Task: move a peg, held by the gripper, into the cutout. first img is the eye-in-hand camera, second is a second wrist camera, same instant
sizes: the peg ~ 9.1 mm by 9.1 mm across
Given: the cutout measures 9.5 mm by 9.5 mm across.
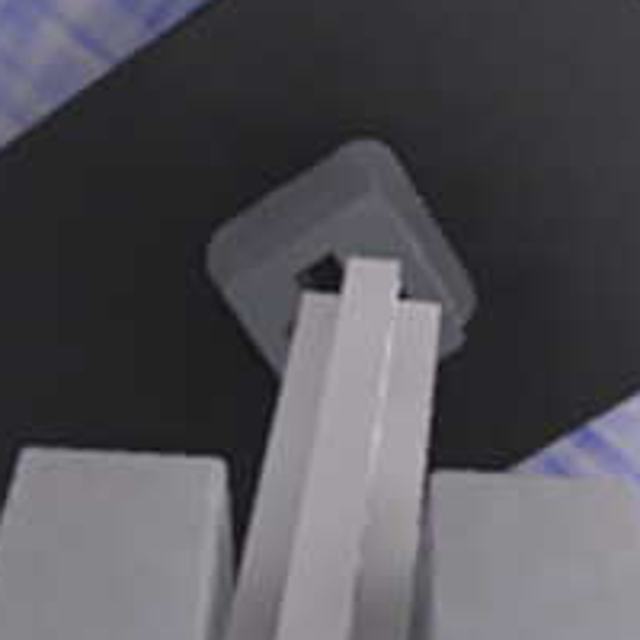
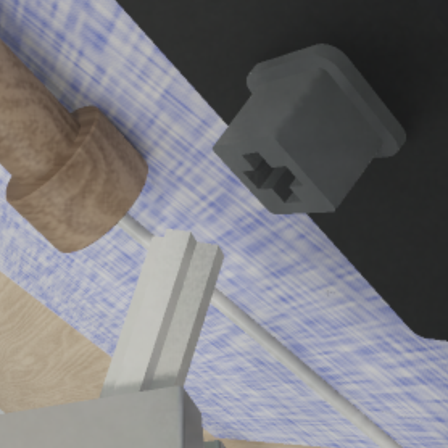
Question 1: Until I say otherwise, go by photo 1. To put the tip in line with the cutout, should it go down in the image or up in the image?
Down

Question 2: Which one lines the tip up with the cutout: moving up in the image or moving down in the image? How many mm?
Down, 3.3 mm

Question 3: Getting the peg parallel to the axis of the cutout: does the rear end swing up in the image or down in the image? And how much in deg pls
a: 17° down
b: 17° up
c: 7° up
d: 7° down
b

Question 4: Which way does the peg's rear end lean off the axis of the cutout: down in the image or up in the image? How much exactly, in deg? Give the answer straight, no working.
Down, 17°

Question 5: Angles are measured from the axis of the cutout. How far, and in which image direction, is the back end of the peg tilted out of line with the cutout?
7° to the left

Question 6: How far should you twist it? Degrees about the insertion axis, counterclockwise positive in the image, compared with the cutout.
+36

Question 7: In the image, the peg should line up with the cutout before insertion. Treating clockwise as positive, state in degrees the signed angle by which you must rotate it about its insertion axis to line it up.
-36°

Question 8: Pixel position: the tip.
[370, 319]

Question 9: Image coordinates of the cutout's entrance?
[345, 315]

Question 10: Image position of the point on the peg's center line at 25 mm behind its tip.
[331, 560]

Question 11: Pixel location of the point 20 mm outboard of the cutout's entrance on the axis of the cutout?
[353, 395]

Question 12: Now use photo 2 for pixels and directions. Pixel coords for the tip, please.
[188, 245]

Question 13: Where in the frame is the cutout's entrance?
[271, 178]

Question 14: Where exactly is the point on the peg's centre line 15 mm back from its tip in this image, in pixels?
[154, 352]

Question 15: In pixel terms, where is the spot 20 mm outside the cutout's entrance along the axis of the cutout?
[183, 298]

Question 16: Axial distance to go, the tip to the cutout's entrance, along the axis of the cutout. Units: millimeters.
13.8 mm

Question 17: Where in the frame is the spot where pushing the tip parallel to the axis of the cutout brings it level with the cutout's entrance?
[248, 164]

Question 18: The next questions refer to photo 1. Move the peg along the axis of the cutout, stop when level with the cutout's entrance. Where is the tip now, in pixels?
[363, 272]

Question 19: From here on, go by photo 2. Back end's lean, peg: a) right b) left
a

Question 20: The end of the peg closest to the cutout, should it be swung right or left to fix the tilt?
It should be swung right.

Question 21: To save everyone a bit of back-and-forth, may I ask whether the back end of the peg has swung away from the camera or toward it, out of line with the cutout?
Toward

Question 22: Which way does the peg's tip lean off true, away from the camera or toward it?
Away
